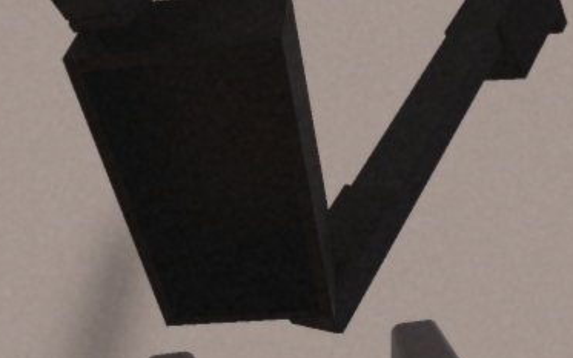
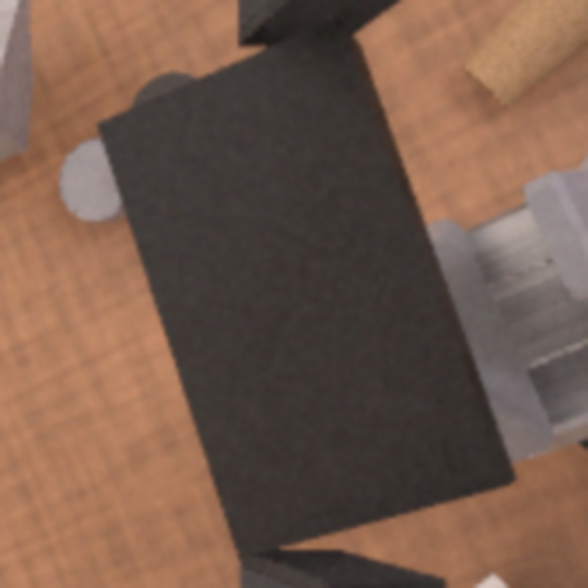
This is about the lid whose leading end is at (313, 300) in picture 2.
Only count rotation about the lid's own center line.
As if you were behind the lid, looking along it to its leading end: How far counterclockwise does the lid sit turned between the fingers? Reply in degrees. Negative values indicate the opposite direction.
18
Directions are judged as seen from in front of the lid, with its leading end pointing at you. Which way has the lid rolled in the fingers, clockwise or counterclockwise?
clockwise
